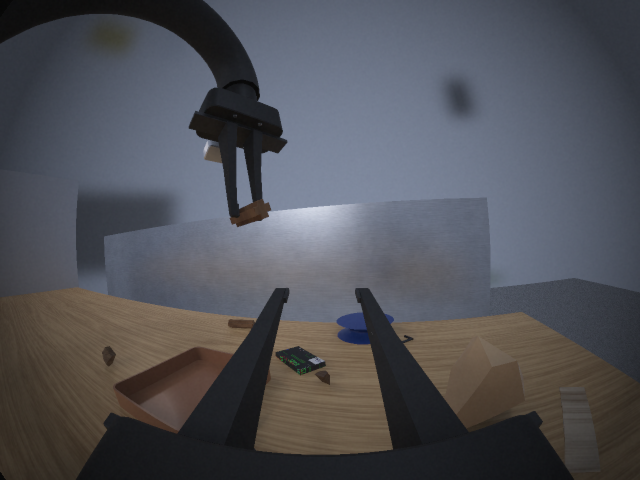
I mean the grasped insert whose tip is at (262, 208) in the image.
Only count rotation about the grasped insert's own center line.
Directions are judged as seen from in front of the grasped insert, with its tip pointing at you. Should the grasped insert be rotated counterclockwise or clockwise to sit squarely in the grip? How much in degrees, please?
26.0° clockwise
